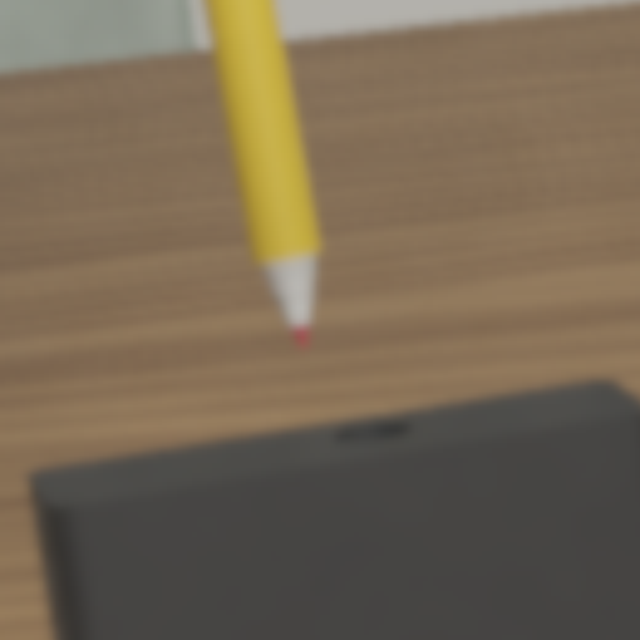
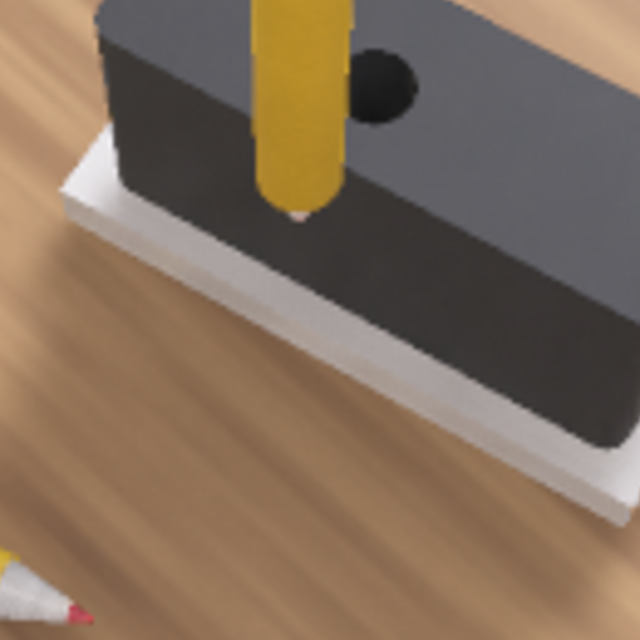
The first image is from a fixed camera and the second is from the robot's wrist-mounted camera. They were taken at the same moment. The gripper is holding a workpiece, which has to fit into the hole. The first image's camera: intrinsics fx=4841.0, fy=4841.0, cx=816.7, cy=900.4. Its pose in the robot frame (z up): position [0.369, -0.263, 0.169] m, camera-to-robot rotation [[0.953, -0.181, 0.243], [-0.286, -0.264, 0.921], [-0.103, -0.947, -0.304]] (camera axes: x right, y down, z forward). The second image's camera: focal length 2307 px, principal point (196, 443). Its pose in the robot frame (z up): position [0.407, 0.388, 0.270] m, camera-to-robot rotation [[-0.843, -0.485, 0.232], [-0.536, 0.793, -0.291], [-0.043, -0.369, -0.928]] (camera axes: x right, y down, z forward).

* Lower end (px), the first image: (303, 346)
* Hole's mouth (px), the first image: (372, 432)
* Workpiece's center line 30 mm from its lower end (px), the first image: (256, 93)
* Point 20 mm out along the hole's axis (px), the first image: (349, 260)
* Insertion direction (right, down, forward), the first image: [0.10, 0.95, 0.30]
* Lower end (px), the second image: (298, 218)
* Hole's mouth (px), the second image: (374, 86)
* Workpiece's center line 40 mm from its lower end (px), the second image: (301, 26)
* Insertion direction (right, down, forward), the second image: [0.04, 0.37, 0.93]
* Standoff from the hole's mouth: 7.2 mm
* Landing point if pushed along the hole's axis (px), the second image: (298, 250)
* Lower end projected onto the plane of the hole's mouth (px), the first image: (311, 406)

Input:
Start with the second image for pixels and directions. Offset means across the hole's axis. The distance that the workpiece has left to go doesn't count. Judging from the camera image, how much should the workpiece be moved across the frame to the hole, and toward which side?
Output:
7.4 mm toward the right

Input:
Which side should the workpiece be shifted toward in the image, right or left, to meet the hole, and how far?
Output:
Right, 7.4 mm

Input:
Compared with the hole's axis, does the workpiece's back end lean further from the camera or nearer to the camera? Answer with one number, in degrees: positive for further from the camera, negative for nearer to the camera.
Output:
-4

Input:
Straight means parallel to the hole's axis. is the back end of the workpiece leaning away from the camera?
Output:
no

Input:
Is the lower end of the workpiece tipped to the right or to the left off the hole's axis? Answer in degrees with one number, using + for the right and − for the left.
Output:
0

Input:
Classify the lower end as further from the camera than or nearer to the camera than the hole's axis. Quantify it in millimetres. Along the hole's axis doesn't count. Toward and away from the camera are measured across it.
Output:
Nearer, 19.4 mm

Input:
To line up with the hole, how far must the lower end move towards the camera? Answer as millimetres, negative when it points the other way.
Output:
-19.4

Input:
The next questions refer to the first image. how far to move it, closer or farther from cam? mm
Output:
closer, 19.7 mm
